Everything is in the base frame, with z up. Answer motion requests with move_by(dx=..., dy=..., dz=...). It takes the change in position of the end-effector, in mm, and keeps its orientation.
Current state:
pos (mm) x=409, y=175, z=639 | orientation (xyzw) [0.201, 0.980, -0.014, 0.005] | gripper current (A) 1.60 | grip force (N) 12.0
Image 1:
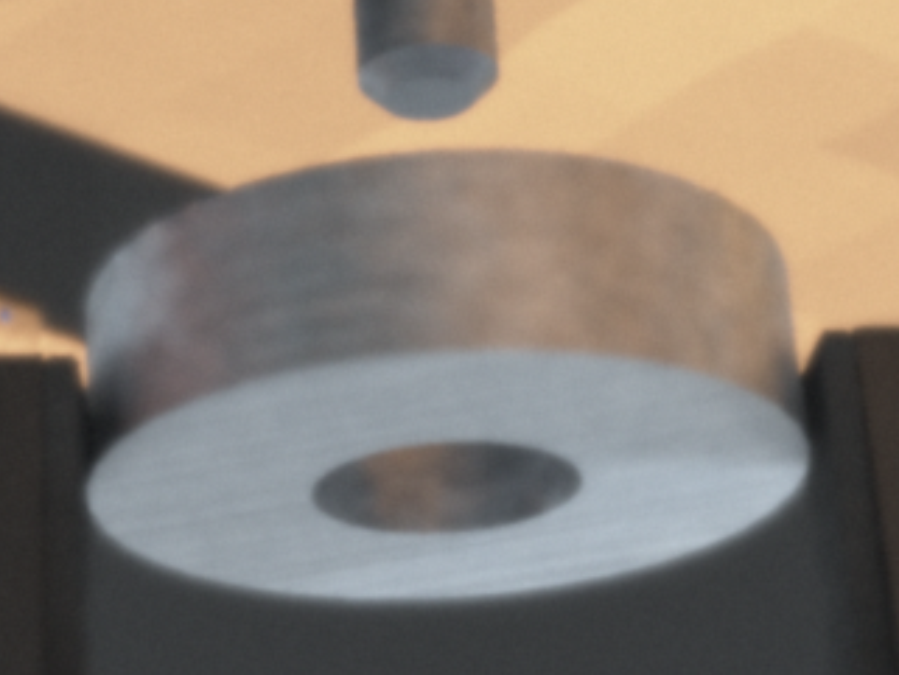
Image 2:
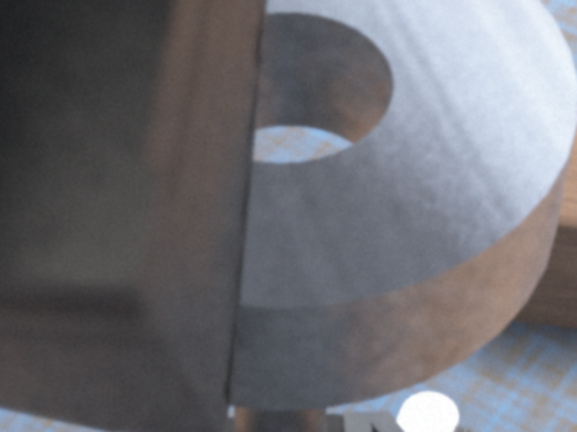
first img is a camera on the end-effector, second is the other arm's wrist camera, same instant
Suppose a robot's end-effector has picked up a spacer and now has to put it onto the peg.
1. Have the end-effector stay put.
move_by(dx=0, dy=0, dz=0)
